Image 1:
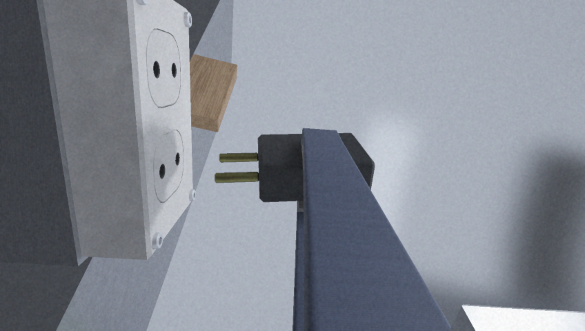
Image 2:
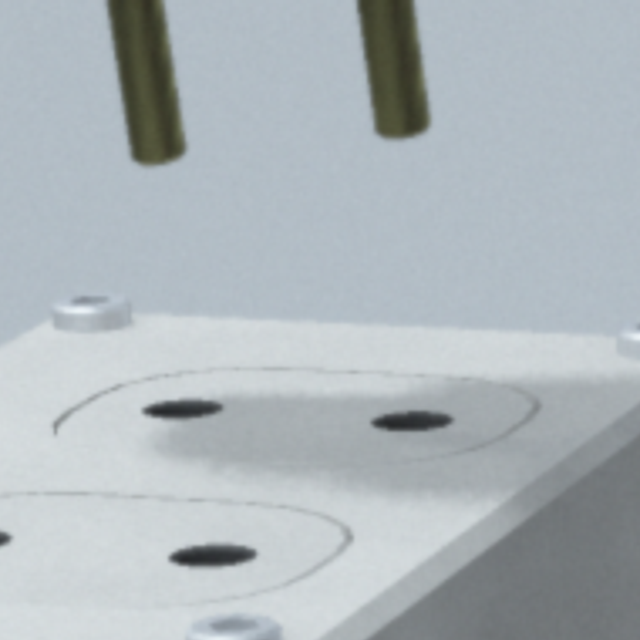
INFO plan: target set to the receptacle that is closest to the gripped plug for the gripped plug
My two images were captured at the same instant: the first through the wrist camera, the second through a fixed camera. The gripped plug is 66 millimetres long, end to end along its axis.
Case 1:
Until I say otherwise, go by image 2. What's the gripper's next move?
Tilt the gripped plug's back end 6° to the right, pivoting on its tip. Turn it 11° clockwise, as seen from its back end. Then slide it straight in.
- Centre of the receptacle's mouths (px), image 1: (170, 164)
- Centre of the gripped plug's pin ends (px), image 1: (217, 167)
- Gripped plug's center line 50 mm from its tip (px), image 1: (327, 164)
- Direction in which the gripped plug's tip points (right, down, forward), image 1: [-1.00, 0.03, -0.09]
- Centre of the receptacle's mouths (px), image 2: (296, 415)
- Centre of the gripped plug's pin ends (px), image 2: (281, 147)
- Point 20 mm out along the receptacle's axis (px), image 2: (286, 156)
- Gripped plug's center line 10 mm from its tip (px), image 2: (262, 16)
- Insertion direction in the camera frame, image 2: [0.04, 0.93, 0.36]
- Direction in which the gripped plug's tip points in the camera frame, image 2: [0.15, 0.91, 0.38]
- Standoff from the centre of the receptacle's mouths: 20.7 mm
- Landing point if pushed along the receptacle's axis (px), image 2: (292, 415)
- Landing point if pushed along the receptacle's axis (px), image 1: (170, 164)
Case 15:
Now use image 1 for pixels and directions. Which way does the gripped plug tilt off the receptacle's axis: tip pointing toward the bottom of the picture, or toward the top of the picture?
Down
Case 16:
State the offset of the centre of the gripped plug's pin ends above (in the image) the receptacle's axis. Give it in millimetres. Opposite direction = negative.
+0.1
